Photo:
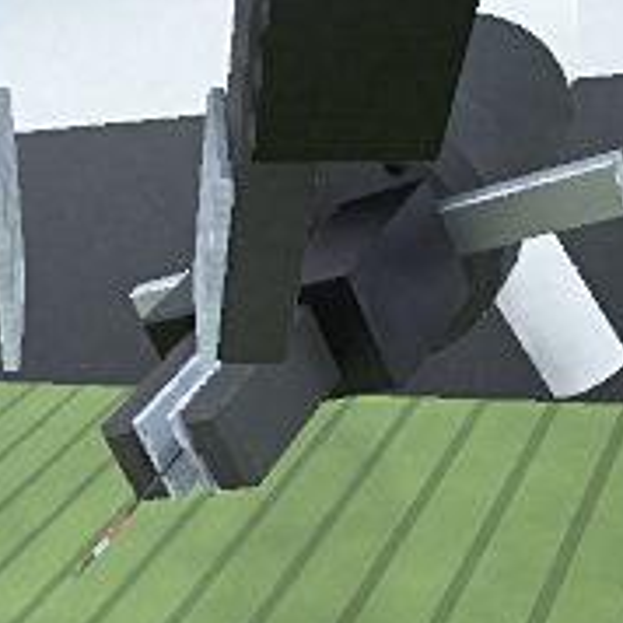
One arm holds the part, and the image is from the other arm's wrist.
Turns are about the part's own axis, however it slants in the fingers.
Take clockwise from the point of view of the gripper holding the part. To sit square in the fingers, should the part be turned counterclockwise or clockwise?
counterclockwise
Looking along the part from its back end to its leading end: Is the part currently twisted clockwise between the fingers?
yes
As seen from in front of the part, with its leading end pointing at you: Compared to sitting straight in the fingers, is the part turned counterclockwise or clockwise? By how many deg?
29.4° counterclockwise
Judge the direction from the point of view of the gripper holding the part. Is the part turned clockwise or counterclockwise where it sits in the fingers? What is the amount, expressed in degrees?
29.4° clockwise
